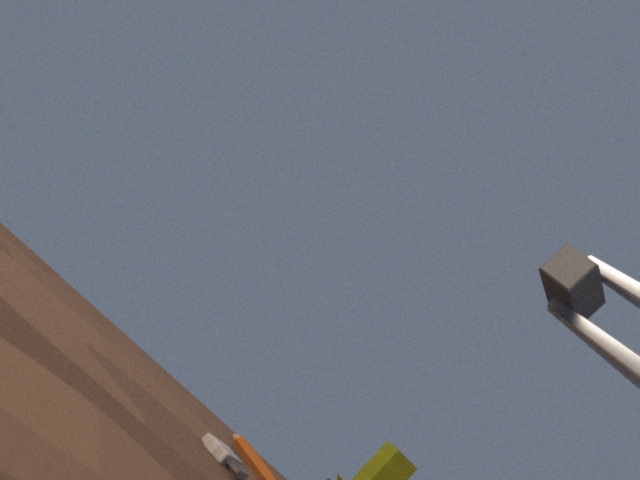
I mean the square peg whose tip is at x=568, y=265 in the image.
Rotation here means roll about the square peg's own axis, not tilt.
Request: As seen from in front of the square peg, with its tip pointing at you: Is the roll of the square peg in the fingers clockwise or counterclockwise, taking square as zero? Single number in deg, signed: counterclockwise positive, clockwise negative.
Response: -7
